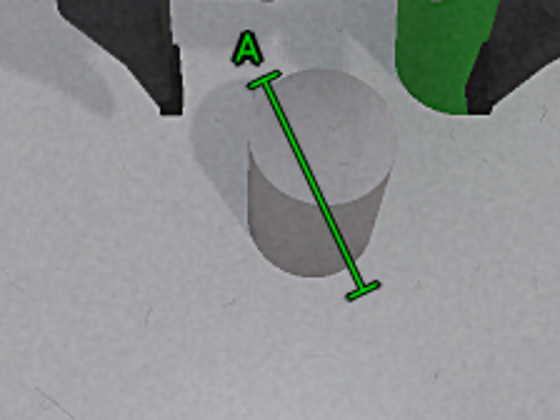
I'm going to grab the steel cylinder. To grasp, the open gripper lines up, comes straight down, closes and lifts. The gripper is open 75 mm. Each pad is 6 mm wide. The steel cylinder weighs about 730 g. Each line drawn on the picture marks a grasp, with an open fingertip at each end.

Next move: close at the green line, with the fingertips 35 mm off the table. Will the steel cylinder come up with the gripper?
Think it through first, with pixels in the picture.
Open fingertips: (264, 80) and (363, 290)
Way in: clear.
The fingers overlap it by 31 mm from their tips.
Width at the pads: 42 mm
Once gripped, the pads press on it head-on.
Weight: about 730 g
Center of mass: (316, 178), 2 mm horizontally from the middle of where it's gripped
The pads can hold that.
Answer: Yes.
